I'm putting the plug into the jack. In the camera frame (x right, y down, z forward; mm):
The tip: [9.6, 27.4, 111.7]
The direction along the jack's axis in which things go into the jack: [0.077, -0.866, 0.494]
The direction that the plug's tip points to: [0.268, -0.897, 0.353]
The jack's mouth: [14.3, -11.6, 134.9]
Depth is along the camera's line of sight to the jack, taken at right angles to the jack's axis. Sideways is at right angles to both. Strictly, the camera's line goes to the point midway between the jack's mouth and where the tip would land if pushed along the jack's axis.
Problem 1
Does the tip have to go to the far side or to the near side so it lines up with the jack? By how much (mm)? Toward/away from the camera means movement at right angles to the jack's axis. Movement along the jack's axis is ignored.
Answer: 0.9 mm to the far side
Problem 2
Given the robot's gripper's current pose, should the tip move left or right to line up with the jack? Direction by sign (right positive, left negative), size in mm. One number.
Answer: 1.1
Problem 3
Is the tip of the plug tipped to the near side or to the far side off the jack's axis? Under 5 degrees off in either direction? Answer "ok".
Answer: near side
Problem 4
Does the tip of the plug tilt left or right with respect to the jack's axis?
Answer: right
